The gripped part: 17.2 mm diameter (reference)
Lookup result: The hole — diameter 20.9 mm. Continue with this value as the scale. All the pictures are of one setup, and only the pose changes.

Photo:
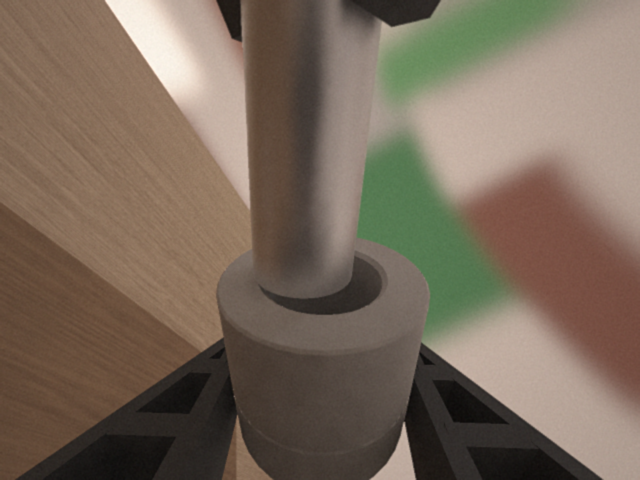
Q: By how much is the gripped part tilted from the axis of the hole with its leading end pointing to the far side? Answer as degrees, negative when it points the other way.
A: -1
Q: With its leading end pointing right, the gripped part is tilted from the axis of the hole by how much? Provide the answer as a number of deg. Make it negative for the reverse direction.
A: -3
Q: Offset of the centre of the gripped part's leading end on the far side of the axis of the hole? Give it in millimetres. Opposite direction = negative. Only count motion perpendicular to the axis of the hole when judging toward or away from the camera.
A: +0.1

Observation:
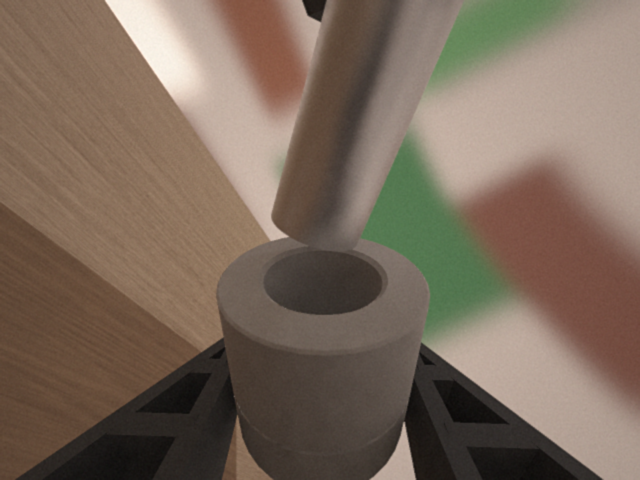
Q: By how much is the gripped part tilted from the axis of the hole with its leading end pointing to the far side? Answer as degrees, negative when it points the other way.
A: +2
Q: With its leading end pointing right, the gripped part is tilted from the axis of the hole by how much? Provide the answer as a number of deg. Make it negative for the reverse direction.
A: -18
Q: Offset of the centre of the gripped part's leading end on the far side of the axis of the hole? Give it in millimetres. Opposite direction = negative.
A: +6.5

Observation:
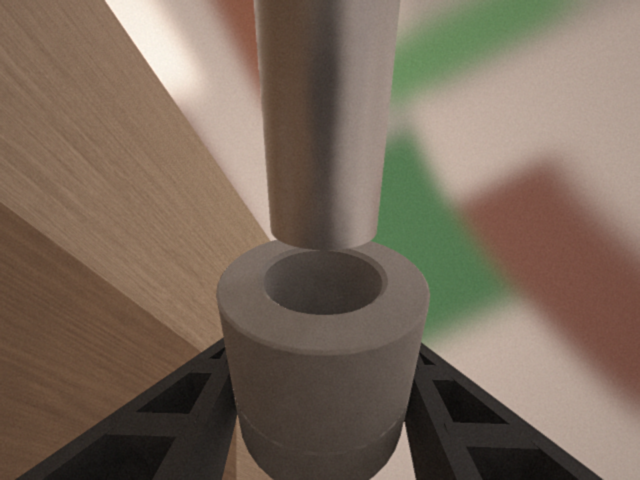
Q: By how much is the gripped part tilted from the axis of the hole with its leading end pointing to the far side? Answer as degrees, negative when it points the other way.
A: 0
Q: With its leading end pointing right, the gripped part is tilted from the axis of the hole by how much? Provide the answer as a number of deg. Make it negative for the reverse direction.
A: 0
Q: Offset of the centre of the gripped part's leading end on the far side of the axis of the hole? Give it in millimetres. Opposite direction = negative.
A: 0.0

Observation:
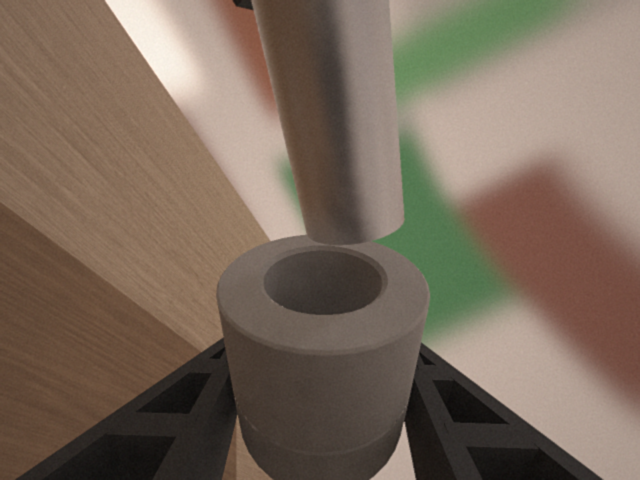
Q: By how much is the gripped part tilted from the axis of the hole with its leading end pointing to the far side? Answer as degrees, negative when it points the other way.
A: +1
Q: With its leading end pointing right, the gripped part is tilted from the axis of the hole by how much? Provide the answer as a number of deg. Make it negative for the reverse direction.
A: +11
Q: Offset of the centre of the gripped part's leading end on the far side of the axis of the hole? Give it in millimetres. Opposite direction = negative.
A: +4.0

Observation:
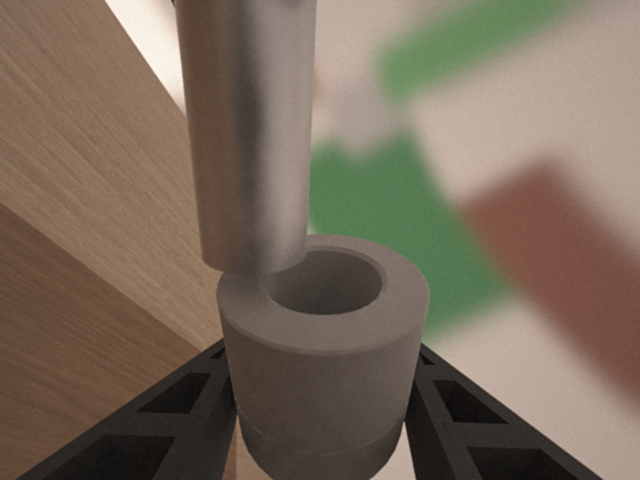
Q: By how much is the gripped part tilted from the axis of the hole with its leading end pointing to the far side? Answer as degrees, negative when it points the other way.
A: -3
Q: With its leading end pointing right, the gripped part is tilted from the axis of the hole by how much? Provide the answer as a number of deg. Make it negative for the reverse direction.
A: -3

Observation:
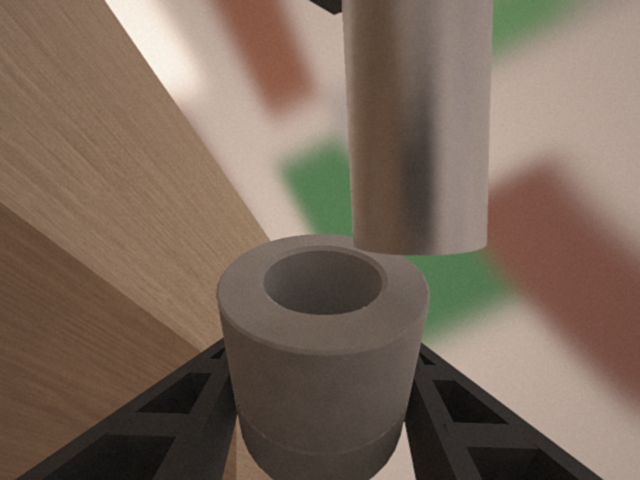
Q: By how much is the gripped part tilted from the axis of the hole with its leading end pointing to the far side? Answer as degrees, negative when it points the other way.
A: -15
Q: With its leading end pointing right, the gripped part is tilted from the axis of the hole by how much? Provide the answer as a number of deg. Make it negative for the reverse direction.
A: +7
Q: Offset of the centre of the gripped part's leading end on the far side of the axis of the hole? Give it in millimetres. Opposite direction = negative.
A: -4.4

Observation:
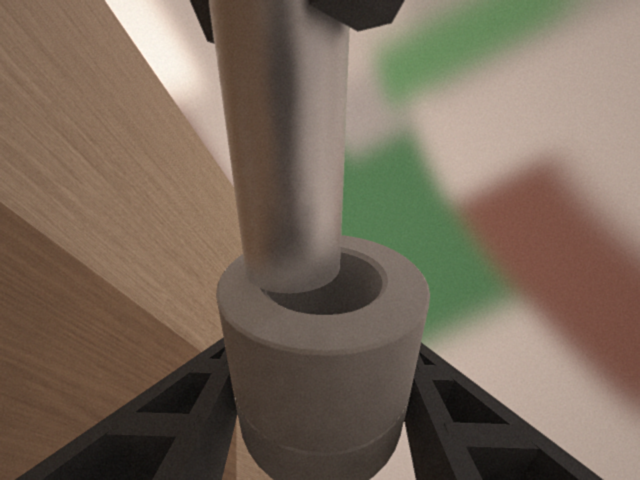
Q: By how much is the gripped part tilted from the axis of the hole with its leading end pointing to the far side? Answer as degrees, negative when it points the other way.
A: +1
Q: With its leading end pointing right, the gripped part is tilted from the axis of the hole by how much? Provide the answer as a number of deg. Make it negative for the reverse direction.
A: 0
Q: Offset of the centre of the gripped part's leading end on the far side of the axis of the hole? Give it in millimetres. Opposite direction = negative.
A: +2.4

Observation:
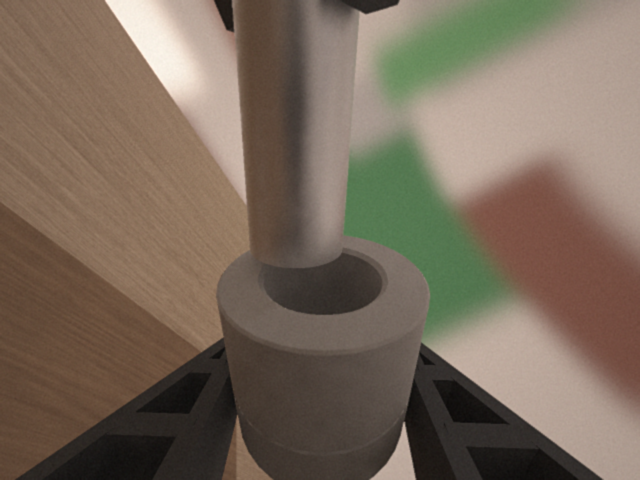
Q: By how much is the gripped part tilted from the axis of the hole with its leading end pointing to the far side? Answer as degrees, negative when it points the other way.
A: -2
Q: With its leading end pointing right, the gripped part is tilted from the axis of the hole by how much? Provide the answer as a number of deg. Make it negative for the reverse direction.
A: -2
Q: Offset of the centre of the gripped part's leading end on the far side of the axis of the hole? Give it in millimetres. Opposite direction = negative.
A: +4.8
